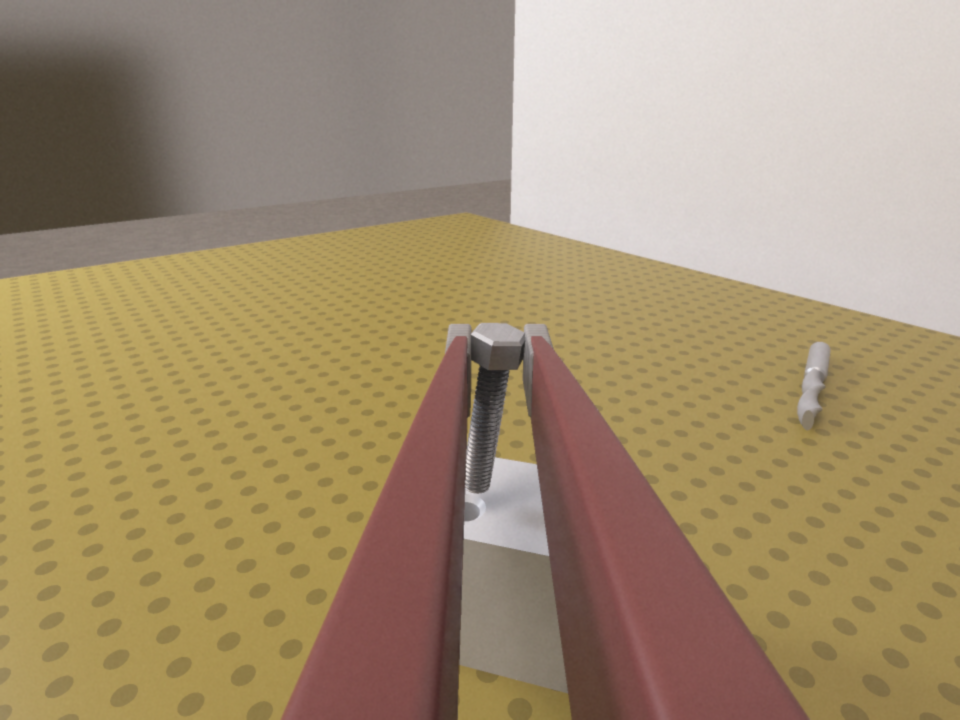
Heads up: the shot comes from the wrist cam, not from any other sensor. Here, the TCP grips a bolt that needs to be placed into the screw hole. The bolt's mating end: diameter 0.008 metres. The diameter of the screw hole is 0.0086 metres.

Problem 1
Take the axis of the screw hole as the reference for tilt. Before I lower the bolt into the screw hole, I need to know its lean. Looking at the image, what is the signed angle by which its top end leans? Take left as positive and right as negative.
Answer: -7°

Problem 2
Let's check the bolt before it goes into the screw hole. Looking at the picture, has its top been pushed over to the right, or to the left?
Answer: Right

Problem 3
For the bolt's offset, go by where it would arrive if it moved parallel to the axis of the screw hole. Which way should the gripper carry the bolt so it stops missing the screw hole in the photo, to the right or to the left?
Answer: It should carry it to the left.
